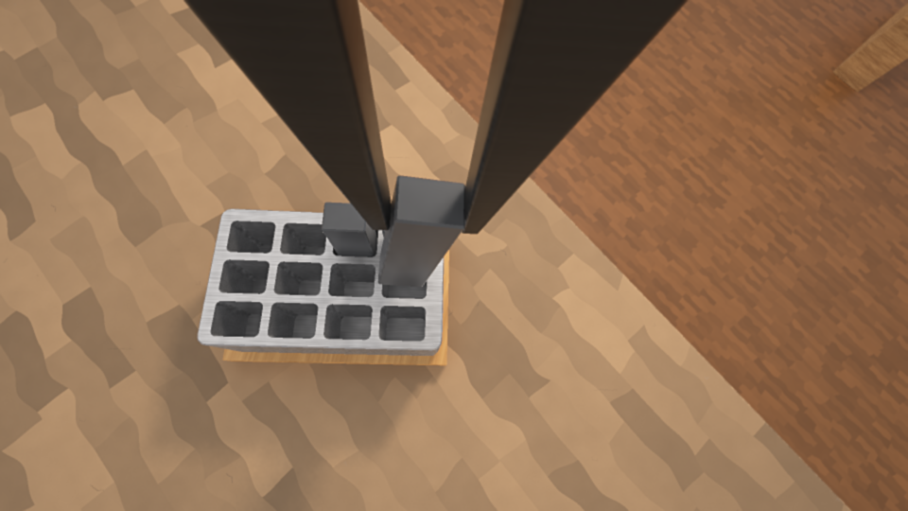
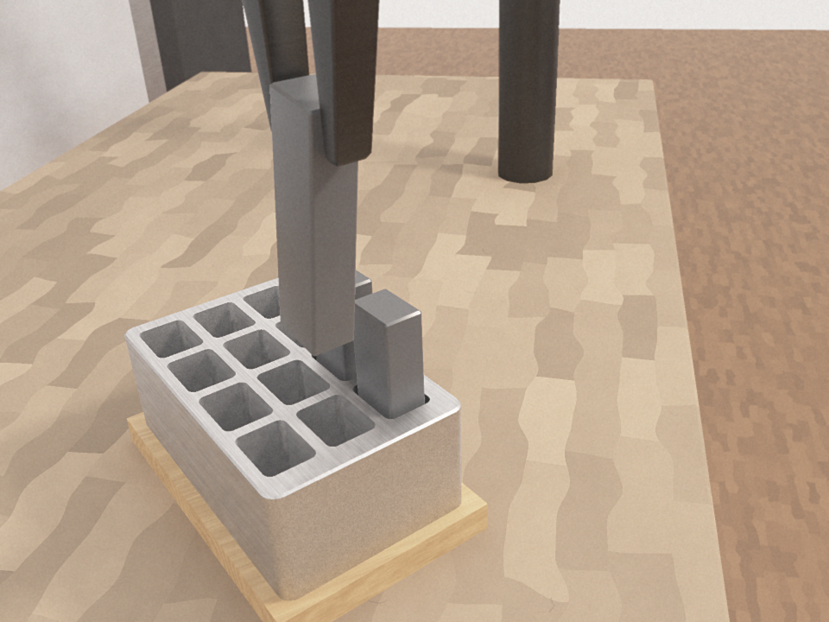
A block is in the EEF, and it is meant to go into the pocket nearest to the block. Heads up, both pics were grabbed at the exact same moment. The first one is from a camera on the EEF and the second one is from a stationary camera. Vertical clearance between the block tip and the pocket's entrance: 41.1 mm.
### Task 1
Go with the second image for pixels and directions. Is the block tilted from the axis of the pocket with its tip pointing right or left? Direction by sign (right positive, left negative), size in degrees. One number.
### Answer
-4

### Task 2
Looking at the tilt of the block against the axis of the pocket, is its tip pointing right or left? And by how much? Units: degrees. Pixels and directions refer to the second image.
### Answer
4° left

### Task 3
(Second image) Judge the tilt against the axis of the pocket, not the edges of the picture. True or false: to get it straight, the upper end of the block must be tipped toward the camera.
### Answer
False

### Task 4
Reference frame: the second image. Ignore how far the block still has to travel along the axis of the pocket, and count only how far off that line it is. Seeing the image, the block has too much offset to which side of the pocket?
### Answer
The left

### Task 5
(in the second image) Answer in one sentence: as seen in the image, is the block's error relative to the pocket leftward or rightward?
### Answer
Its error is leftward.

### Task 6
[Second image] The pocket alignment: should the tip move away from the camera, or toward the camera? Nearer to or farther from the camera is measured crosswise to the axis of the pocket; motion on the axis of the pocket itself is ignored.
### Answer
away

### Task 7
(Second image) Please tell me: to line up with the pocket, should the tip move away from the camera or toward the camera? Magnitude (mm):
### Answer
1.9 mm away
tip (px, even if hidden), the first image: (401, 270)
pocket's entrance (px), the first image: (404, 281)
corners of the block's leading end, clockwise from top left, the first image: (381, 255), (422, 258), (421, 286), (379, 283)
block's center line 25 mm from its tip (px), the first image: (407, 257)
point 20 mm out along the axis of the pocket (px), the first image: (403, 273)
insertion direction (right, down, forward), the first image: [-0.07, 0.30, 0.95]
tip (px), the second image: (316, 331)
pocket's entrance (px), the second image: (335, 419)
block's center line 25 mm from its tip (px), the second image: (316, 274)
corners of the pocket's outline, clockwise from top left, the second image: (293, 413), (339, 392), (378, 426), (330, 449)
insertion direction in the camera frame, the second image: [0.04, 0.86, 0.50]
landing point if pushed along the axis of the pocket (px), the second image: (327, 423)
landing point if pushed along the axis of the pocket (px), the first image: (404, 287)
